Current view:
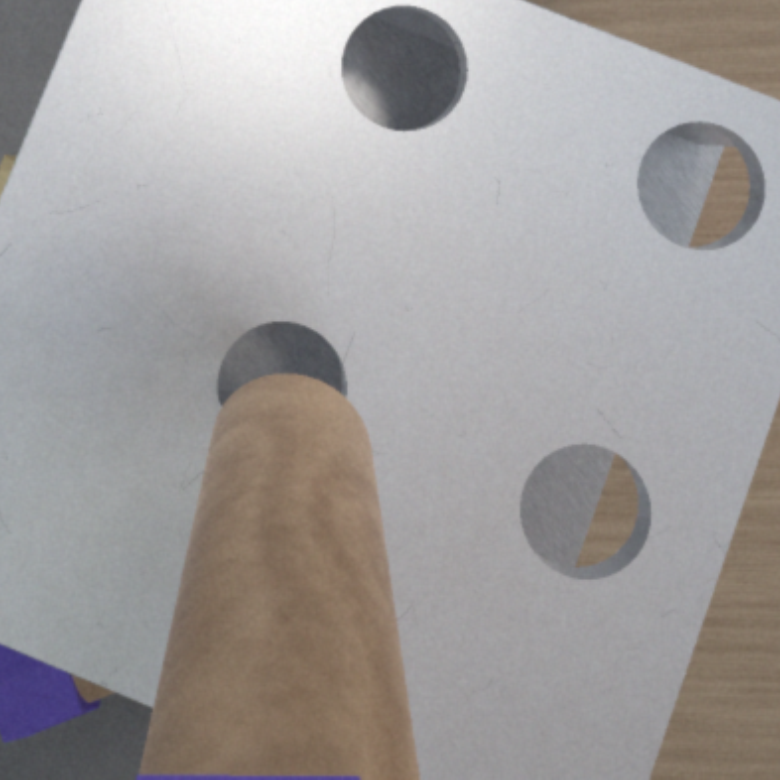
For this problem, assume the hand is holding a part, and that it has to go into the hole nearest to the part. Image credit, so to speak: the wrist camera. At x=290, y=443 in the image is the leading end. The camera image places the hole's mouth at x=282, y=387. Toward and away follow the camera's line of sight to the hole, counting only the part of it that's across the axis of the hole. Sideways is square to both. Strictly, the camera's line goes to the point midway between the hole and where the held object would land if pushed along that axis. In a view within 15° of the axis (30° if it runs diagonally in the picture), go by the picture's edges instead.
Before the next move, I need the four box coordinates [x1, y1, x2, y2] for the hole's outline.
[217, 321, 347, 454]
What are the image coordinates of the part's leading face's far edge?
x=316, y=504
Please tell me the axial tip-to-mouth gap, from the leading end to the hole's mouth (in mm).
30.9 mm
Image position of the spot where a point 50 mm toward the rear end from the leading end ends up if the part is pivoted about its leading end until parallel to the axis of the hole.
x=360, y=629
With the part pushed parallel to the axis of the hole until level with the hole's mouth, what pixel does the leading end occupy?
x=268, y=384
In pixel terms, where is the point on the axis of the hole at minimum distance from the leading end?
x=307, y=447
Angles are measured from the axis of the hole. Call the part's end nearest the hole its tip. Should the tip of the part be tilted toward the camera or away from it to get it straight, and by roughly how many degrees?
Away from the camera, 4°
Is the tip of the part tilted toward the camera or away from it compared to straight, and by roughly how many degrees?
Toward the camera, 4°
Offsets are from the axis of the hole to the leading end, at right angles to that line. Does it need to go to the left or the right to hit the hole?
right
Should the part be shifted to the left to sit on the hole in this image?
No
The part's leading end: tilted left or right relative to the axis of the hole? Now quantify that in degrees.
Right, 12°
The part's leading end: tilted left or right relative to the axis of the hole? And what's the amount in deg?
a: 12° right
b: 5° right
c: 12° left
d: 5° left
a
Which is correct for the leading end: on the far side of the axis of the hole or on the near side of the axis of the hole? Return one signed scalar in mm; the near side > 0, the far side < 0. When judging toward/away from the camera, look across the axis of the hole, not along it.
1.6
